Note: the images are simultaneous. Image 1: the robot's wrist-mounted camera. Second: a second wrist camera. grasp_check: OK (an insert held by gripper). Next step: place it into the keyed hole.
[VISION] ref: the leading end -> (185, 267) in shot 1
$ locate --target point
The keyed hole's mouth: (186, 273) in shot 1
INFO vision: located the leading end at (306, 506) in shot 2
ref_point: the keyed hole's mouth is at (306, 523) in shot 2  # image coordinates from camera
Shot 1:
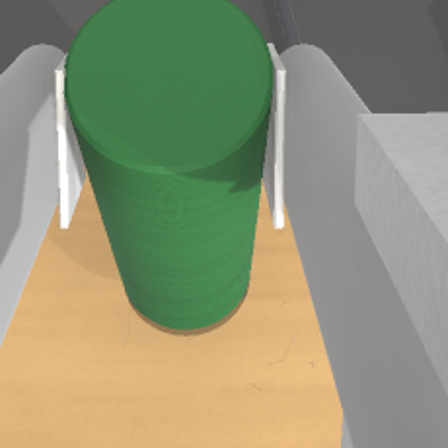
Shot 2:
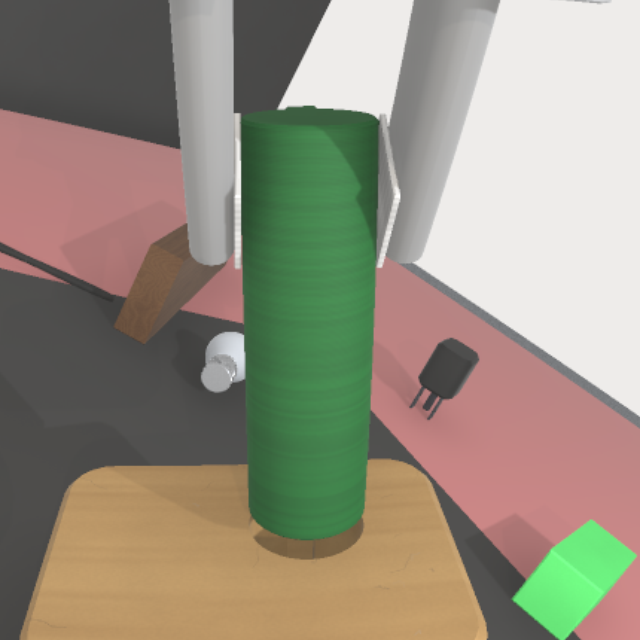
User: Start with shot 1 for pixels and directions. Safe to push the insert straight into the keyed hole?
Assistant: Yes. It's lined up and straight, so guide it straight in.
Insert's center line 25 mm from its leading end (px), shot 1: (181, 227)
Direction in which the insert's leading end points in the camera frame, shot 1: [0.01, 0.43, 0.90]
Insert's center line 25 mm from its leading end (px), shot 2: (308, 407)
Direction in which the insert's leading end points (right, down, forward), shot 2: [0.02, 0.95, 0.30]
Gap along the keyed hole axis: 4.7 mm
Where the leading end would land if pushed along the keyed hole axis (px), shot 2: (306, 523)
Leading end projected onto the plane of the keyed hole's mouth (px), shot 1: (186, 273)
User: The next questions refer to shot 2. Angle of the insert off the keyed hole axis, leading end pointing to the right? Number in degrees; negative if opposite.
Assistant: 0
